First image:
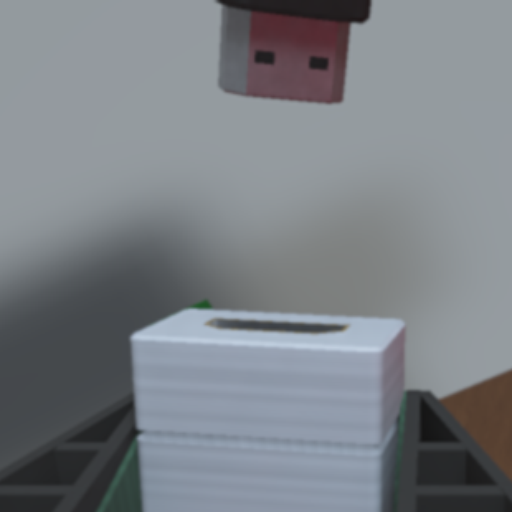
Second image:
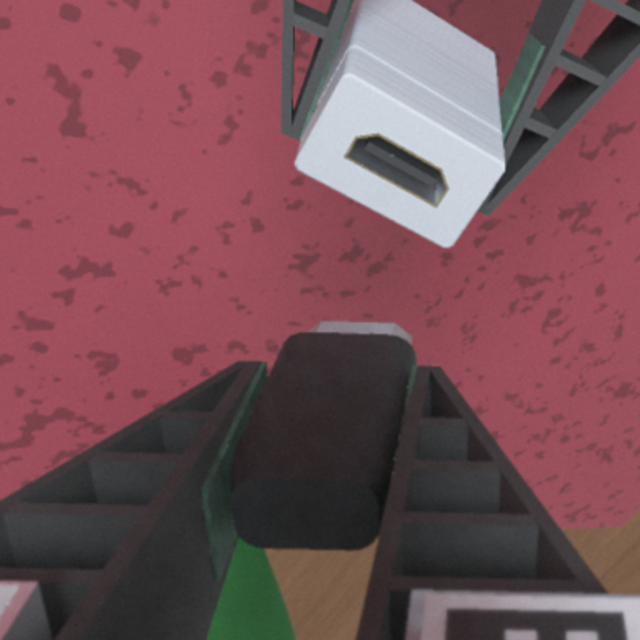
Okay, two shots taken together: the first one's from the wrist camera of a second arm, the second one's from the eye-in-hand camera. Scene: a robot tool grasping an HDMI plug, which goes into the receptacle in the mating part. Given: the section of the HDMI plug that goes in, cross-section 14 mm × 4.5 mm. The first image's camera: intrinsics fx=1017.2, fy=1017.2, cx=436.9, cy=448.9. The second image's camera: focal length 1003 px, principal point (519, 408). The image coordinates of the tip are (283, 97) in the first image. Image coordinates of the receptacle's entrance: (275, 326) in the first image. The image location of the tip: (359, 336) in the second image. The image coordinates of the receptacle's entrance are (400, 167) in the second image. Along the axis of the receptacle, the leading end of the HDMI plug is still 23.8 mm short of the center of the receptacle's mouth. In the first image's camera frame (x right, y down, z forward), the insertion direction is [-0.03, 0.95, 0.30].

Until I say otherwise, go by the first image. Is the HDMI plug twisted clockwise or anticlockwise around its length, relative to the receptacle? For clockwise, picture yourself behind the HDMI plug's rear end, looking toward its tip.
anticlockwise
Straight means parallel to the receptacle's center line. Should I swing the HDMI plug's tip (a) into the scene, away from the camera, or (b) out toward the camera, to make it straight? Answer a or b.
b
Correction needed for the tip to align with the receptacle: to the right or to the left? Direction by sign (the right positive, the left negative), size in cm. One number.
-0.1
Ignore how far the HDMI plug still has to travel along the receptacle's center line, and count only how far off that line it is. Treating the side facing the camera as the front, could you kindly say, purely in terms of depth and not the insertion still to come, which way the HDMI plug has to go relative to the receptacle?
Toward the front
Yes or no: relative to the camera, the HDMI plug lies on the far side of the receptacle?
Yes
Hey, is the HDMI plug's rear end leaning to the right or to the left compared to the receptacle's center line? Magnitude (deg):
right, 5 deg
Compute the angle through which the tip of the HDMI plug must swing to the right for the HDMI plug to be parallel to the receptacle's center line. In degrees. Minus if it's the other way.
5
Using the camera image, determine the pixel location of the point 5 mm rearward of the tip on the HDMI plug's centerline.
(287, 50)
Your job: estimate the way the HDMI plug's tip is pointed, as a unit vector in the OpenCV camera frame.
[-0.14, 0.89, 0.43]
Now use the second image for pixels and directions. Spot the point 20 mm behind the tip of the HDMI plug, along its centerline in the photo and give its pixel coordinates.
(337, 410)
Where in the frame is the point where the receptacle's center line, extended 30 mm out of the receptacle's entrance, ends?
(391, 279)
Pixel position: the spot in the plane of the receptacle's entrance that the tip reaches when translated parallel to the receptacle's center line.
(370, 245)
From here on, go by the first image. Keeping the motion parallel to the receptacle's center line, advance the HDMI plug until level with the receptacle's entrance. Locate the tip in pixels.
(287, 305)
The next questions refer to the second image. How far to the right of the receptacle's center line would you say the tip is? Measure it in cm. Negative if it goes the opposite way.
-0.3
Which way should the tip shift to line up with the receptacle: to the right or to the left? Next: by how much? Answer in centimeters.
right, 0.3 cm
